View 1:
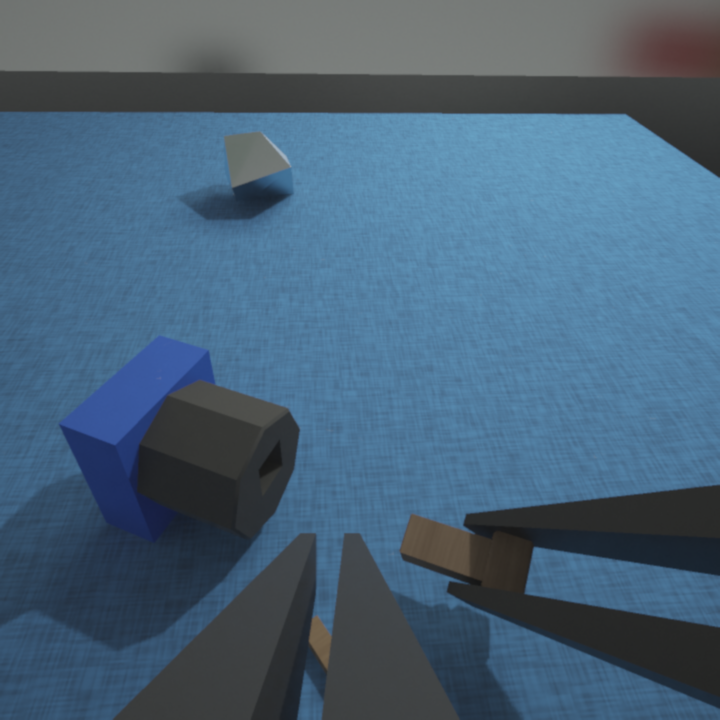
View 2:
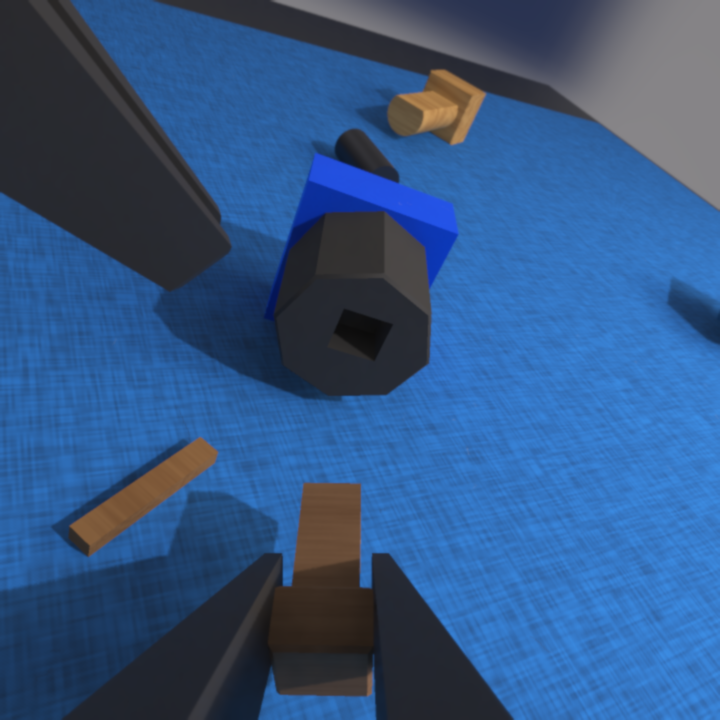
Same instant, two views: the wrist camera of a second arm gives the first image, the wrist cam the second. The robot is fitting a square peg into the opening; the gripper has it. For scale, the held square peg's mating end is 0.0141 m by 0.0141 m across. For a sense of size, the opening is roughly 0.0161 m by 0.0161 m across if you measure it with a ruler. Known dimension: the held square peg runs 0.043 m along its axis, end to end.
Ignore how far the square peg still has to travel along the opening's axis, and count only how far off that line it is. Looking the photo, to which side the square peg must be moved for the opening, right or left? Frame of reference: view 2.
Right

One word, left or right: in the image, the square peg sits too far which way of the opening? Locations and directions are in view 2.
left

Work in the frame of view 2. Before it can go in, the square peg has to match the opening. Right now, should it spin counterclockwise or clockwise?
clockwise

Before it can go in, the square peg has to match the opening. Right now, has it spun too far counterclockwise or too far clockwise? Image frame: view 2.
counterclockwise

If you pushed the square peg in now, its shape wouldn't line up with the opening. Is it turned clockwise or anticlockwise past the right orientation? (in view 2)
It's turned anticlockwise past it.

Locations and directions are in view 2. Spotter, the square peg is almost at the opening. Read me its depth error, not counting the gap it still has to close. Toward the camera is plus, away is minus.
-10.1 mm

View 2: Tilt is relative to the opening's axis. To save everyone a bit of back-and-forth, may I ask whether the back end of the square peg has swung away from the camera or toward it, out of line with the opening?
Toward
